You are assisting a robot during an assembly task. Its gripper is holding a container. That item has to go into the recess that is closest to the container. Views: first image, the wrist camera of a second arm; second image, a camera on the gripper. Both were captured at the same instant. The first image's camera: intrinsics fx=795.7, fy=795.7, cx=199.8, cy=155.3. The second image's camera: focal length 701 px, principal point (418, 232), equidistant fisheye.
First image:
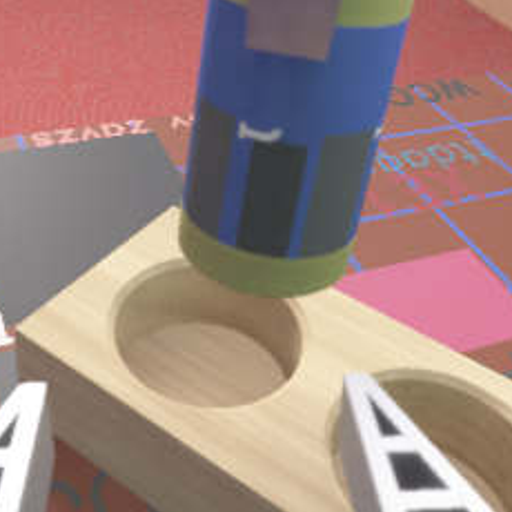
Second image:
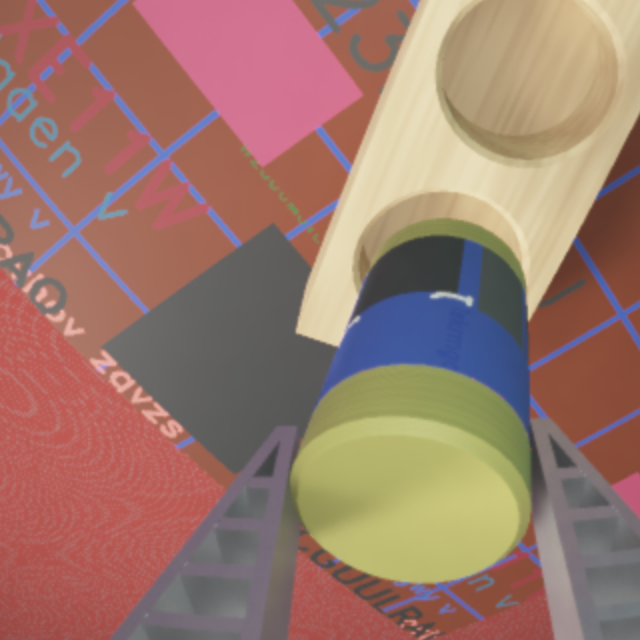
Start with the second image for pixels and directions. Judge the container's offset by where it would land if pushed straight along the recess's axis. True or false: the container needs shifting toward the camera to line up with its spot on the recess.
False

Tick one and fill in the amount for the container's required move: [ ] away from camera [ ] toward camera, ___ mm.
Away from camera, 10.2 mm

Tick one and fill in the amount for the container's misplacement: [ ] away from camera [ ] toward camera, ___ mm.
Toward camera, 10.2 mm

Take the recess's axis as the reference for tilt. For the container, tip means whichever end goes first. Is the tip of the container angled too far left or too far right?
Too far right

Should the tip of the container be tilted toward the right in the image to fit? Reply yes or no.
no
